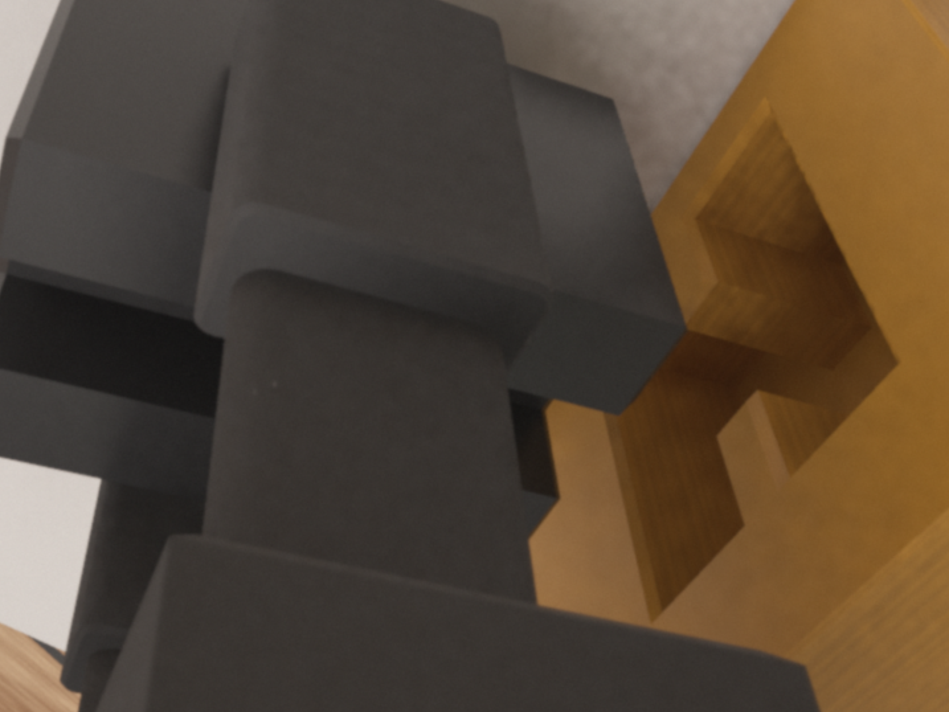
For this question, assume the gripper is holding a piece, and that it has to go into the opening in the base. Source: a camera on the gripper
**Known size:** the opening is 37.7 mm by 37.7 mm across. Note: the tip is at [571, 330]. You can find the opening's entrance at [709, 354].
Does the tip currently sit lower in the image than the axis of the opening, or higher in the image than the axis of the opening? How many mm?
Lower, 1.4 mm

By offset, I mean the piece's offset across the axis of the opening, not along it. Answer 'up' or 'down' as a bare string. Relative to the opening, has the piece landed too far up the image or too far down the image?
down

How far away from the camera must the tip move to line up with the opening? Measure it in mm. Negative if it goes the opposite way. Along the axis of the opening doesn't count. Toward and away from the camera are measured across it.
1.6

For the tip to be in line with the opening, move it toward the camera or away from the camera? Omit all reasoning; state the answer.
Away
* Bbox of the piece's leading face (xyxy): [493, 118, 679, 549]
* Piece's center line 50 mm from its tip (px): [57, 189]
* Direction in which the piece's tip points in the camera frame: [0.93, 0.25, 0.26]
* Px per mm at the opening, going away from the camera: 5.2
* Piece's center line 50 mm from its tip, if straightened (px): [57, 189]
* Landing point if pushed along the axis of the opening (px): [713, 370]
